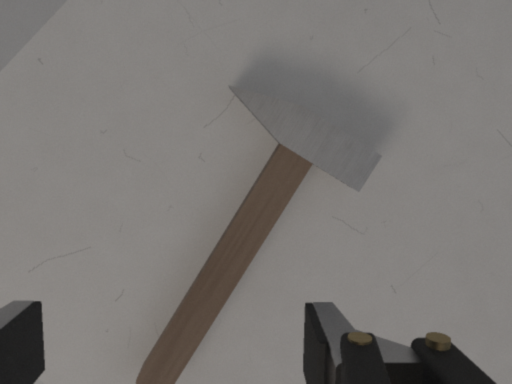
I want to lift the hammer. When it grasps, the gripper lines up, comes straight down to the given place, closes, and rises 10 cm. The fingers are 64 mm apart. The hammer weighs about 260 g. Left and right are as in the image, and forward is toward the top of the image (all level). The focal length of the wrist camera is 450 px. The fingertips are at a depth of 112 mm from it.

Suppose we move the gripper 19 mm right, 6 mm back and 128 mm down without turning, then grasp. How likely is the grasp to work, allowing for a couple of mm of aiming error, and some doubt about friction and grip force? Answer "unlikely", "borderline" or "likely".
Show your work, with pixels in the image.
Open fingertips: [187, 235] and [307, 236]
Their height above the table: 11 mm
Way in: clear.
The fingers overlap it by 5 mm from their tips.
Width at the pads: 31 mm
Once gripped, the pads press on it head-on.
Weight: about 260 g
Center of mass: [301, 153], 52 mm horizontally from the middle of where it's gripped
The pads can hold that.
Answer: likely
